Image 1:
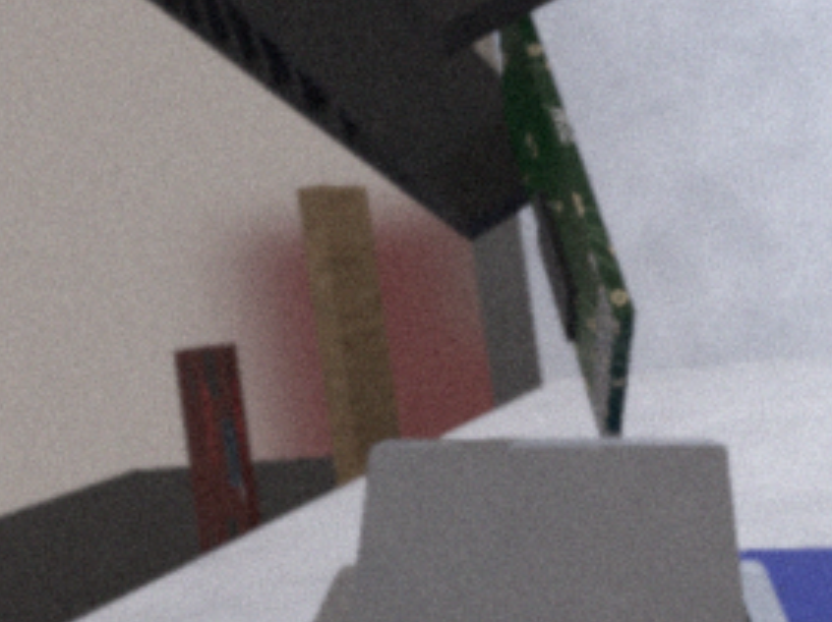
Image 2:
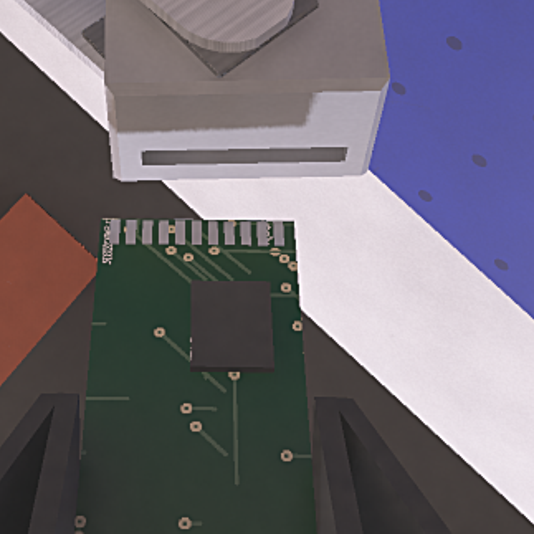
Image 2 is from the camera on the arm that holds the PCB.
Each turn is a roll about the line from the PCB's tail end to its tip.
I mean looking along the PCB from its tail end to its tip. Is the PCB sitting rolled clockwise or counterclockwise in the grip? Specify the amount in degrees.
0°
